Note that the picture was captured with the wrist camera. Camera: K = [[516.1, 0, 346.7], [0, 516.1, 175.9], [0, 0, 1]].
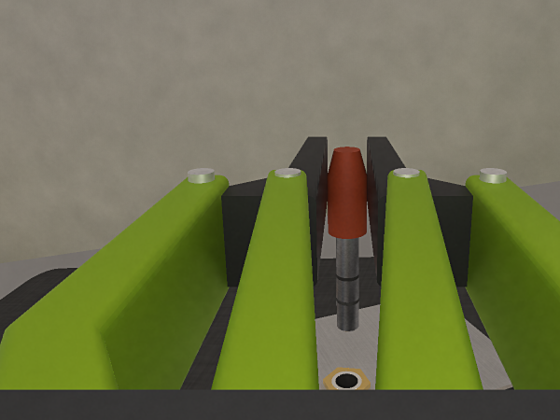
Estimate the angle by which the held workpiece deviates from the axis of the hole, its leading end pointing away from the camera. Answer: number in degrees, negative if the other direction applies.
+0.3
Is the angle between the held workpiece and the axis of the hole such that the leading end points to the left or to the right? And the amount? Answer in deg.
right, 0.2°
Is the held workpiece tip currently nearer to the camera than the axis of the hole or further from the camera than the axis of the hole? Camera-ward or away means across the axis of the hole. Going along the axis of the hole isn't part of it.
further
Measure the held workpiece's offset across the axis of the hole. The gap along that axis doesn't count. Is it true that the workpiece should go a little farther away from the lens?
No
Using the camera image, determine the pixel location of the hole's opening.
(346, 380)
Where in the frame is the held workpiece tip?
(347, 327)
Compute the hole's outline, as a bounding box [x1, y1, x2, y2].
[335, 373, 358, 388]
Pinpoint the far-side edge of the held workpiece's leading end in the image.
(347, 323)
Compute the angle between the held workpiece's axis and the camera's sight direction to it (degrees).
57.7°
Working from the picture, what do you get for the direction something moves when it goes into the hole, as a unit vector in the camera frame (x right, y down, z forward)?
[0.00, 0.96, 0.27]
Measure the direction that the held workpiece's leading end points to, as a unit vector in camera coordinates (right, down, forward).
[0.01, 0.96, 0.27]
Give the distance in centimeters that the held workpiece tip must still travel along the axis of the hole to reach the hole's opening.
1.67 cm
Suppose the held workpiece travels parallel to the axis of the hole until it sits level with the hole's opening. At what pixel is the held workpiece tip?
(348, 377)
